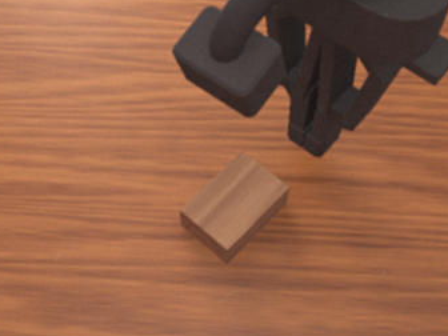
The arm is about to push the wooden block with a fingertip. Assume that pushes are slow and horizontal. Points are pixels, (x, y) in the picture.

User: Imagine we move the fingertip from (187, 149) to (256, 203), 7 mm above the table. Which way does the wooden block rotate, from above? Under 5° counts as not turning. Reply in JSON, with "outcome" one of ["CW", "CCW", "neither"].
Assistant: {"outcome": "CW"}
